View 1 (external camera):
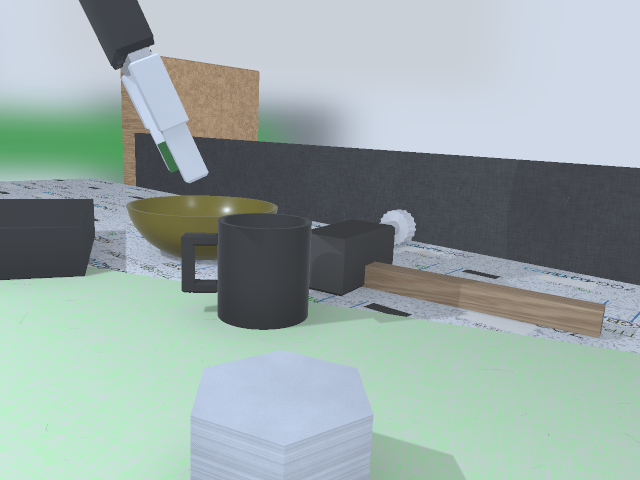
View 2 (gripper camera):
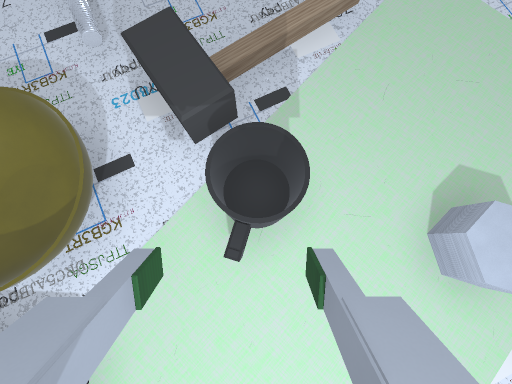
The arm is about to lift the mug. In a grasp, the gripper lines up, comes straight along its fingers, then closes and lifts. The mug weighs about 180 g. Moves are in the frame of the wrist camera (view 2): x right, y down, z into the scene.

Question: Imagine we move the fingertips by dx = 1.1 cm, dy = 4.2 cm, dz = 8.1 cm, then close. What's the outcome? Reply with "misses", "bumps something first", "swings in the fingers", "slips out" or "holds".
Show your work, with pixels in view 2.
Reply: Open fingertips: [213, 282] and [298, 282]
Their height above the table: 2.6 cm
Way in: clear.
Between the pads: nothing. They close 1.5 cm to the side of it.
Answer: misses
